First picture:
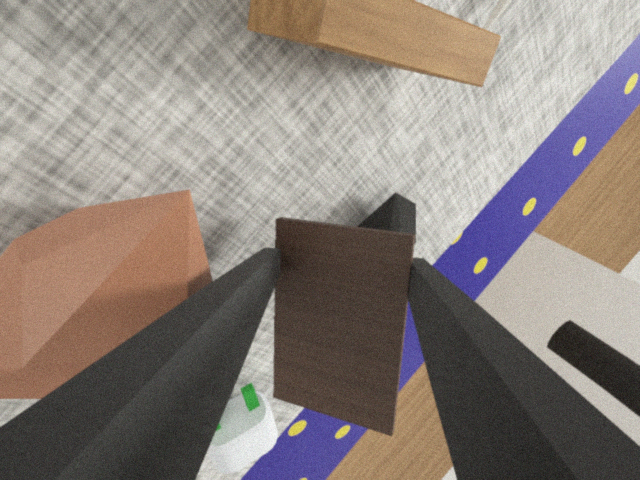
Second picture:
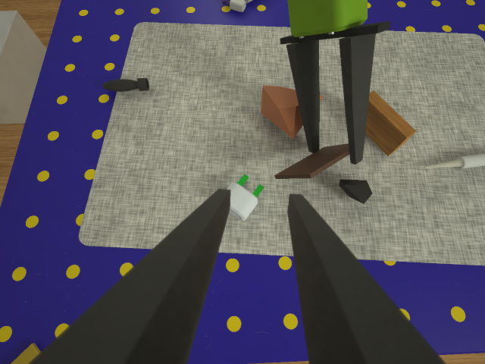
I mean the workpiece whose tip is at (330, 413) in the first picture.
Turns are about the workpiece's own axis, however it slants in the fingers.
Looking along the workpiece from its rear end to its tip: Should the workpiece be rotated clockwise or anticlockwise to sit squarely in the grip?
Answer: Anticlockwise
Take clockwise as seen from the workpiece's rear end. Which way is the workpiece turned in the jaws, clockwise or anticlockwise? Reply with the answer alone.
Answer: Clockwise
